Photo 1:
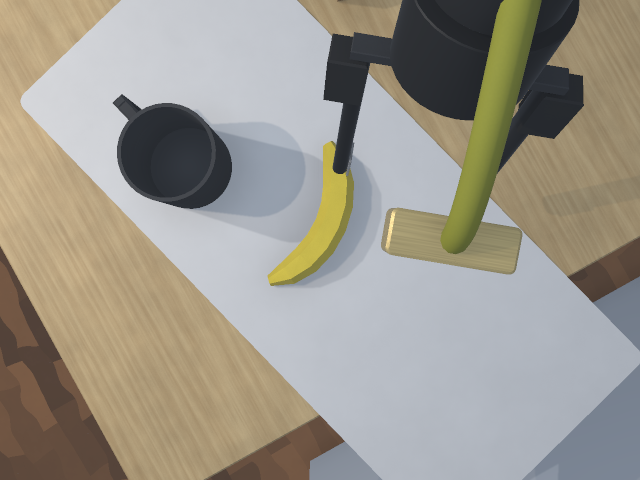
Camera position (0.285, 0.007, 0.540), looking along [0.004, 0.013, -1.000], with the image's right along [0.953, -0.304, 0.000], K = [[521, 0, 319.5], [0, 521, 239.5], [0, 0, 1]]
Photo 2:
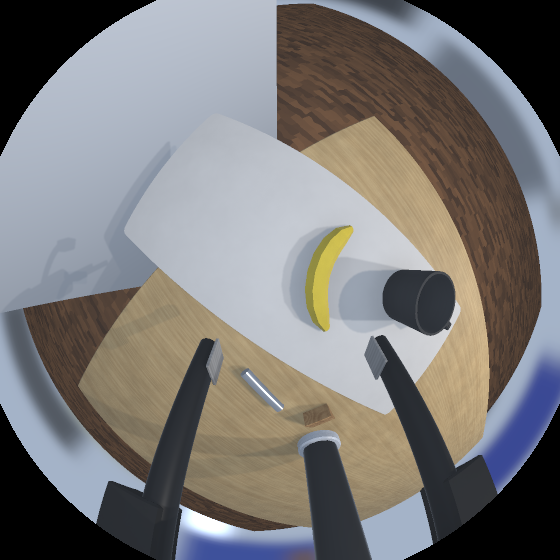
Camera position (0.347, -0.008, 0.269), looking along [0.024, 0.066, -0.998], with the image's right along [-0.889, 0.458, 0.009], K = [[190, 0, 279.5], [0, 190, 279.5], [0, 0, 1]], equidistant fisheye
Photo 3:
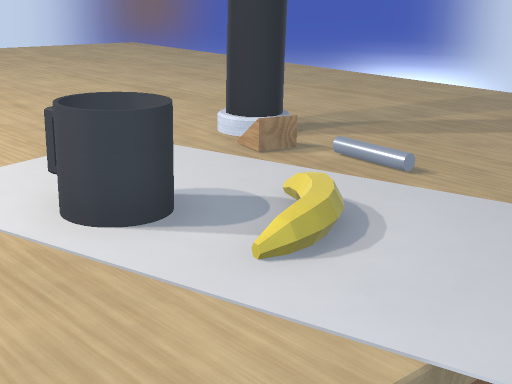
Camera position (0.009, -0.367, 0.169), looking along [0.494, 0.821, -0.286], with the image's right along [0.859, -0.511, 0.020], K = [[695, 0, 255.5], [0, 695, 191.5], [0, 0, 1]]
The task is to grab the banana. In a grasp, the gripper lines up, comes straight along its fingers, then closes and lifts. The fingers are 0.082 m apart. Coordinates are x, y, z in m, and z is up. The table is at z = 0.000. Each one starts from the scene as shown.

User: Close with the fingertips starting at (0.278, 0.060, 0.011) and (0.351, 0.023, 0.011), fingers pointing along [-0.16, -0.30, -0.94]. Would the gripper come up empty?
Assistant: No.

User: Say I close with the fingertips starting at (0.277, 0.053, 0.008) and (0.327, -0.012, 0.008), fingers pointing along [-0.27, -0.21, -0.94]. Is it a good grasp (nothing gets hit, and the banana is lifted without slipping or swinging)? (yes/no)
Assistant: yes

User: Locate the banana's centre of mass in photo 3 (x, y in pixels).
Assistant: (310, 206)

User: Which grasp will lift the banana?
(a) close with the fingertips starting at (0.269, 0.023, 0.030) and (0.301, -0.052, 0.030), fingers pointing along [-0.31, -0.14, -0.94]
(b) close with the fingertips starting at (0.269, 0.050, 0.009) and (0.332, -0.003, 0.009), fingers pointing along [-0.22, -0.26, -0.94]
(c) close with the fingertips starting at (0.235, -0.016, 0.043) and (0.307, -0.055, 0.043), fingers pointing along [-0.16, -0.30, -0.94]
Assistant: (b)

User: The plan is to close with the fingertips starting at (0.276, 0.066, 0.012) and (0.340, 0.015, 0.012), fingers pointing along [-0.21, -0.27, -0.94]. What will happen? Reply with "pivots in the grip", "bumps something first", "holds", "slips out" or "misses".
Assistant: holds

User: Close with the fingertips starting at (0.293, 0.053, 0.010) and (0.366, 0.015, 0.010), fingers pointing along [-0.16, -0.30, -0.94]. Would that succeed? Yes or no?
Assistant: Yes

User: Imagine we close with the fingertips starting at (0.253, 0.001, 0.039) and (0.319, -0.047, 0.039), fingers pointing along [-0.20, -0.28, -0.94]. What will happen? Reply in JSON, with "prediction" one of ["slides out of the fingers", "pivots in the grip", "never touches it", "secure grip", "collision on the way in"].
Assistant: {"prediction": "never touches it"}

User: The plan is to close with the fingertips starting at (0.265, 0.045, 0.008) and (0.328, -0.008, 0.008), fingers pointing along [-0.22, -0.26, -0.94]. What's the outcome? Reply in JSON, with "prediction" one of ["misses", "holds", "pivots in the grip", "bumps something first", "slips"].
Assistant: {"prediction": "holds"}
